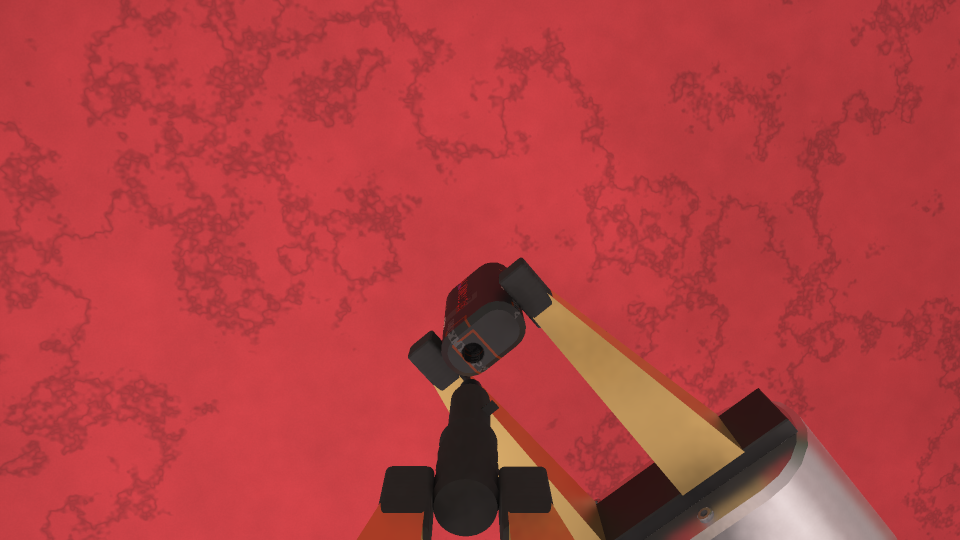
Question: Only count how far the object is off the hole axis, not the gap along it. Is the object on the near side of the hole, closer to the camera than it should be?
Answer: No

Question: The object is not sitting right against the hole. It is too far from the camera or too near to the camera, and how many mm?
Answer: Too far from the camera, by 2.1 mm.

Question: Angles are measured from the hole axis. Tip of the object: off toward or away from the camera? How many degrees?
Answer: Away, 2°

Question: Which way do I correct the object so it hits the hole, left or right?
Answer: right

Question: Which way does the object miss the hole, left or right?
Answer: left

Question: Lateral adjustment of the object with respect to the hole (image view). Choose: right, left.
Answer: Right
